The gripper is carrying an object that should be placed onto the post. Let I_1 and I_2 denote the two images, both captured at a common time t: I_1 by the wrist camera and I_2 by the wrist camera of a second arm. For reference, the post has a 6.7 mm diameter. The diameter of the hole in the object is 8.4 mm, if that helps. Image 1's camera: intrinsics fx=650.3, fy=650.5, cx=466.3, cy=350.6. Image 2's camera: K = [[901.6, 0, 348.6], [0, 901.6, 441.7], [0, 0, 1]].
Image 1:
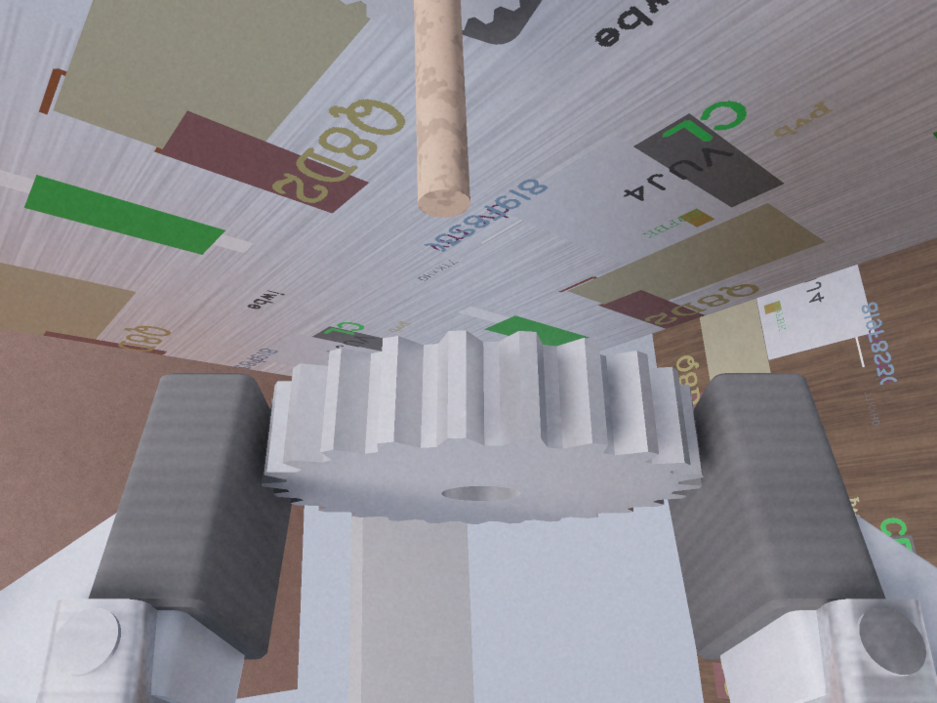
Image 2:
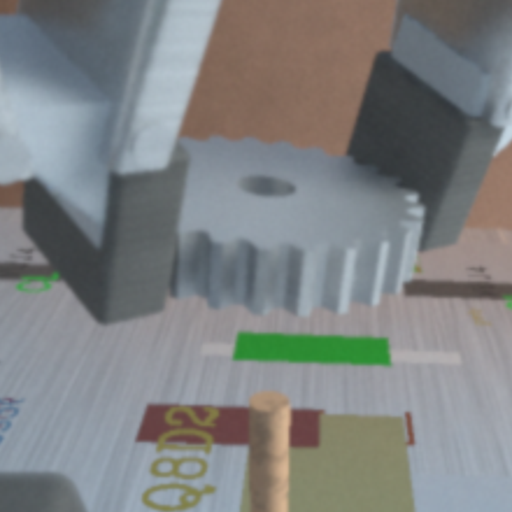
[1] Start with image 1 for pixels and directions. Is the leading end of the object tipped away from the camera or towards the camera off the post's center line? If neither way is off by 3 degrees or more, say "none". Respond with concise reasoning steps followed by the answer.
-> Leading end at [480, 414]
10 mm back along its center line: [481, 505]
If it were straight, that would be at [484, 506]
The difference has a component of 0.7 px towards the camera
At about 0.88 px/mm, that's 0.7 / 0.88 = 0.8 mm
Its back end leans asin(0.8 / 10) = 5° that way, so its leading end points away from the camera
=> away
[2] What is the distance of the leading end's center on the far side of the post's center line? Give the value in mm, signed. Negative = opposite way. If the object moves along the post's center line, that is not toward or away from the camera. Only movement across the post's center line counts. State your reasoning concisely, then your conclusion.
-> Image 1: leading end at [480, 414], post at [444, 204]
Image 2: leading end at [261, 245], post at [269, 401]
Let g be the gap along the axis, d the offset away from image 1's camera, and s the offset to the right in image 1
s ≈ 3.3 mm
In image 1 it looks 22.8 mm out along the axis: 0.85 g + 0.52 d - 0.01 s = 22.8
In image 2 it looks -1.2 mm across the axis (right is positive): -0.61 d - 0.79 s = -1.2
Solving: g = 28.3 mm, d = -2.3 mm
=> -2.3
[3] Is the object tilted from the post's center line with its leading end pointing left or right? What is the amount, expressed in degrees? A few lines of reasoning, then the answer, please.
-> Leading end at [480, 414]
10 mm back along its center line: [481, 505]
If it were straight, that would be at [484, 506]
The difference has a component of 3.8 px left
At about 9.47 px/mm, that's 3.8 / 9.47 = 0.4 mm
Its back end leans asin(0.4 / 10) = 2° that way, so its leading end points right
=> right, 2 degrees
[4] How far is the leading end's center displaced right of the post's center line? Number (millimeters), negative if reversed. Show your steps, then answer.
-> Leading end at [480, 414], post at [444, 204]
Gap along the axis ≈ 28.1 mm
Pushed straight on, it lands at [469, 193]
Its miss has a component of 25.8 px right
Scale that way ≈ 7.92 px/mm
Offset = 25.8 / 7.92 = 3.3 mm
=> 3.3
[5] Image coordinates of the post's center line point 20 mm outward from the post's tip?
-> [449, 352]
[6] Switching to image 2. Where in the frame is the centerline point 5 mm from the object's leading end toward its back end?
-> [263, 212]
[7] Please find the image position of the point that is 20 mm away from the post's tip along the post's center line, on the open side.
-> [269, 287]
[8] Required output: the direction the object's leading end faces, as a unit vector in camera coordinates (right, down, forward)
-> [-0.13, 0.82, 0.56]
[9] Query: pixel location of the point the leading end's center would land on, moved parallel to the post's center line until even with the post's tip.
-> [261, 412]
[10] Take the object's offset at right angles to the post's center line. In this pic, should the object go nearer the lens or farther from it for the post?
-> Farther
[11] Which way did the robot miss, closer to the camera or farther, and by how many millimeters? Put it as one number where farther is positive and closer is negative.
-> -3.7 mm
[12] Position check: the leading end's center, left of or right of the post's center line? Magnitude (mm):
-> left, 1.2 mm
